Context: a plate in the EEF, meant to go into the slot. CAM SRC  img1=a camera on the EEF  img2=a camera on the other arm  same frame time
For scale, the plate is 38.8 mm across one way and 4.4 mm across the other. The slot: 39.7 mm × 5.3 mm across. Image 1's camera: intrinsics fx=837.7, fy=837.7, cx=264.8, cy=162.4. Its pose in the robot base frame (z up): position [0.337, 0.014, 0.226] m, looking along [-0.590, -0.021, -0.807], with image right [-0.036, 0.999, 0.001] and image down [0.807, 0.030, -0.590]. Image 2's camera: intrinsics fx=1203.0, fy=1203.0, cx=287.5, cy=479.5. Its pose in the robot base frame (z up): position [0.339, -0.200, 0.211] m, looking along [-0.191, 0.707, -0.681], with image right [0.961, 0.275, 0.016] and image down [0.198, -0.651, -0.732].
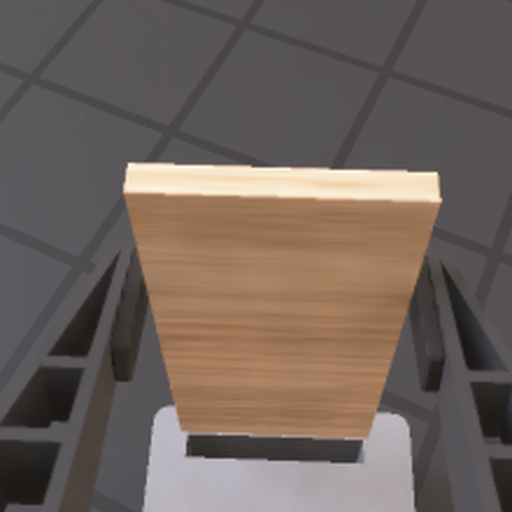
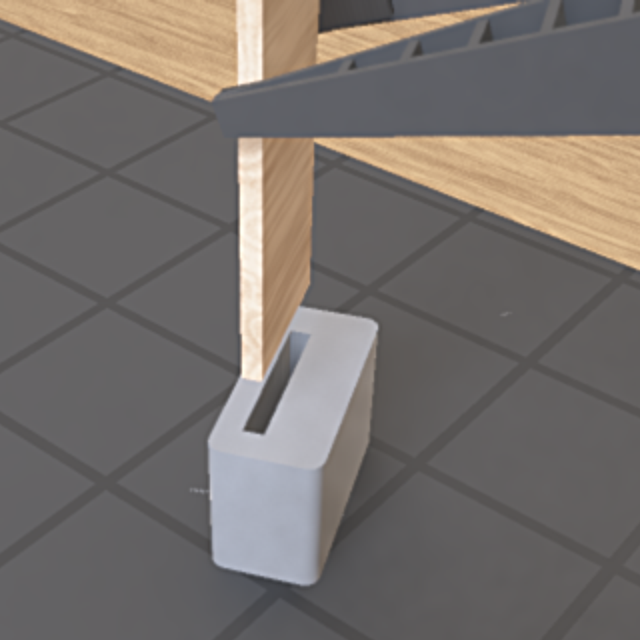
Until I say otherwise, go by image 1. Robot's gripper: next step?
It's lined up and straight, so slide it straight in.
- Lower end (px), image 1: (274, 425)
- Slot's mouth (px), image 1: (274, 448)
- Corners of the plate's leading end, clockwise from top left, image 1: (183, 411), (367, 418), (367, 439), (181, 432)
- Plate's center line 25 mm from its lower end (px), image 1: (276, 379)
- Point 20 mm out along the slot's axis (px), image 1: (275, 417)
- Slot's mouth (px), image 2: (278, 380)
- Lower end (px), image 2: (277, 329)
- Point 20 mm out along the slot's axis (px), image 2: (279, 309)
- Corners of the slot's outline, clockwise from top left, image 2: (290, 330), (311, 334), (264, 435), (241, 430)
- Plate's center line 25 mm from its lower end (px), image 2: (278, 232)
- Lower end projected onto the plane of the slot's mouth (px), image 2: (276, 380)
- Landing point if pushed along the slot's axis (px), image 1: (274, 447)
